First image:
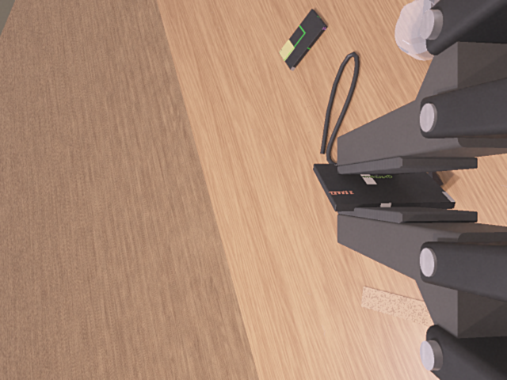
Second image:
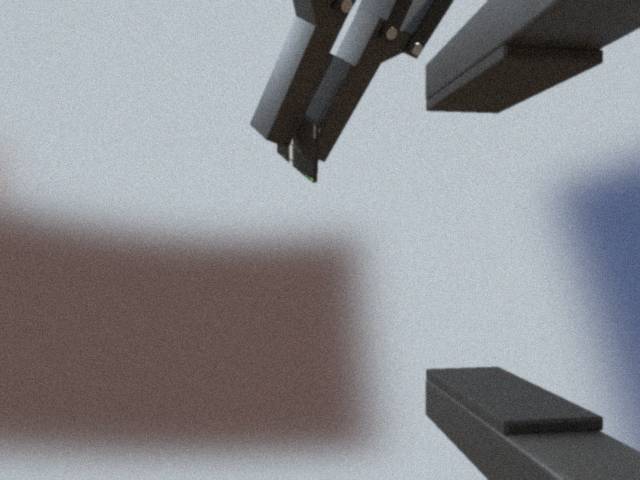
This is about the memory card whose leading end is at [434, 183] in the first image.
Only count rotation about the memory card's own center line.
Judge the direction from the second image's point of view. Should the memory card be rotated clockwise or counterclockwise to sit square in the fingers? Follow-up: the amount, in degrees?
Clockwise, 28°

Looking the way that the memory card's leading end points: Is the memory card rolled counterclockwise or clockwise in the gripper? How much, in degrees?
Clockwise, 28°
